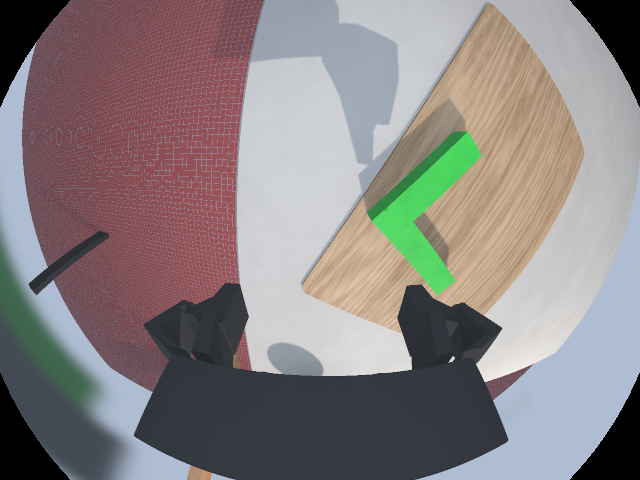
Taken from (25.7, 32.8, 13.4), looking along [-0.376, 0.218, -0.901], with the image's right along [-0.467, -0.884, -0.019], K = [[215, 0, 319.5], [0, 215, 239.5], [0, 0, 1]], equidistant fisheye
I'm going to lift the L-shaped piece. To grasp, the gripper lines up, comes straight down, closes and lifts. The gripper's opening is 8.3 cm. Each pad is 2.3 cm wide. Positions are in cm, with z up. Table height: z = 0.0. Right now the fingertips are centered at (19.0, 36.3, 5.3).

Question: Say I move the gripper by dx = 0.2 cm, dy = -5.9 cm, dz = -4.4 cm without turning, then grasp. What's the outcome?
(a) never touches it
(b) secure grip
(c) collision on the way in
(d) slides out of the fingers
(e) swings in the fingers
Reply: b

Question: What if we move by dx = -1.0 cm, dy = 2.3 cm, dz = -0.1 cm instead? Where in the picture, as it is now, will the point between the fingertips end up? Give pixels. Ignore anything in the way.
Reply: (295, 327)

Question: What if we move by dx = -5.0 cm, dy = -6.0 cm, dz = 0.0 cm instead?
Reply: (445, 317)
